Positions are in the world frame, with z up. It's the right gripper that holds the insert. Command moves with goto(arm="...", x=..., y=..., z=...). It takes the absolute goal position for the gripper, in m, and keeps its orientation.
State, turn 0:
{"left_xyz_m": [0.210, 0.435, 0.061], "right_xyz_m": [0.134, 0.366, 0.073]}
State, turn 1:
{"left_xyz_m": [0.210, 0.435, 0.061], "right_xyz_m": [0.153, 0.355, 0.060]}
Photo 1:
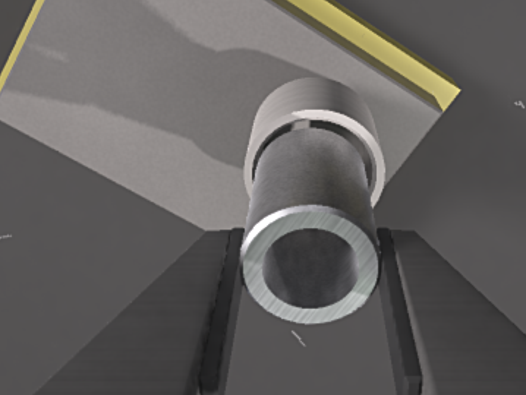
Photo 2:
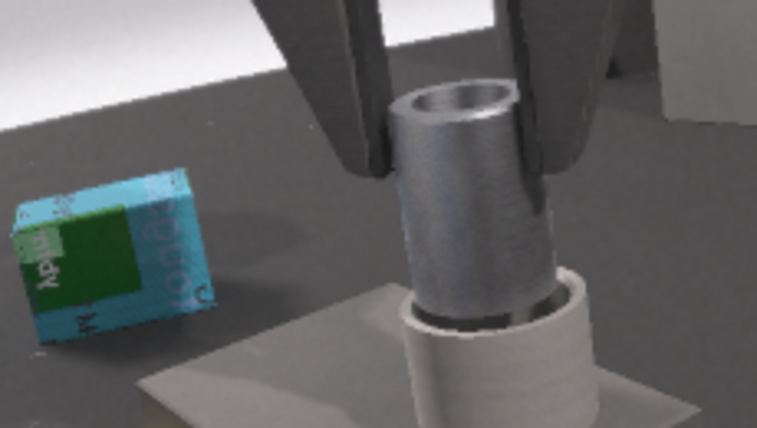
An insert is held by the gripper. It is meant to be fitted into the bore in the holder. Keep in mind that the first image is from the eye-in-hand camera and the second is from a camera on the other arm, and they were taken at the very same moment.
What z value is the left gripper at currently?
0.061
